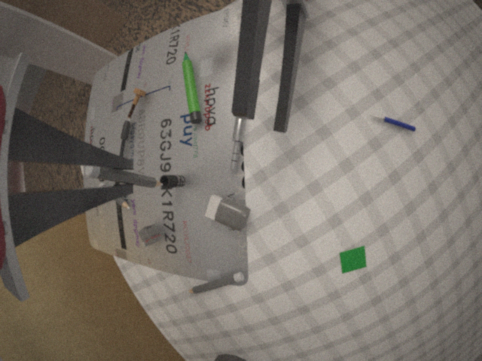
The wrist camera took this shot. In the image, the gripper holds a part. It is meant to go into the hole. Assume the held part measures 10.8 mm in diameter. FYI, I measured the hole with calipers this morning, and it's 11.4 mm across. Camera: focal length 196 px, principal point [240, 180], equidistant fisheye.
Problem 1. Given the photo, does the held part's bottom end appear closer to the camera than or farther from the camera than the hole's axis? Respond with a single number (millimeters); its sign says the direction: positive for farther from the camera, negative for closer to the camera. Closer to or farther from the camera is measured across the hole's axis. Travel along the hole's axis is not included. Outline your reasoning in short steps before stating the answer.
Leading end at [162, 184], hole at [164, 181]
Gap along the axis ≈ 9.2 mm
Pushed straight in, it lands at [167, 184]
Its miss has a component of 3.3 px closer to the camera
Scale that way ≈ 0.71 px/mm
Offset = 3.3 / 0.71 = 4.6 mm
Answer: -4.6

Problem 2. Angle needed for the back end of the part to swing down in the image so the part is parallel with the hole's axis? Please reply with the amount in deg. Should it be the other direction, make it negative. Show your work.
Leading end at [162, 184]
50 mm back along its center line: [124, 177]
If it were straight, that would be at [124, 186]
The difference has a component of 9.3 px up in the image
At about 1.22 px/mm, that's 9.3 / 1.22 = 7.6 mm
Its back end leans asin(7.6 / 50) = 9° that way, so its leading end points down in the image
Answer: +9

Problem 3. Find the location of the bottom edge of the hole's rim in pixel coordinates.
[164, 186]

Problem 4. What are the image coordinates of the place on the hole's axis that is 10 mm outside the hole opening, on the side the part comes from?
[158, 181]

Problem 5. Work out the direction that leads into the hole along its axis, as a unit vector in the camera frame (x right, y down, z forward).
[0.30, -0.01, 0.95]

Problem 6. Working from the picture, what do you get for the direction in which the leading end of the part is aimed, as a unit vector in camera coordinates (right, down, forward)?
[0.30, 0.14, 0.94]

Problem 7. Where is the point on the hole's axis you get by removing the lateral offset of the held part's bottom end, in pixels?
[158, 181]
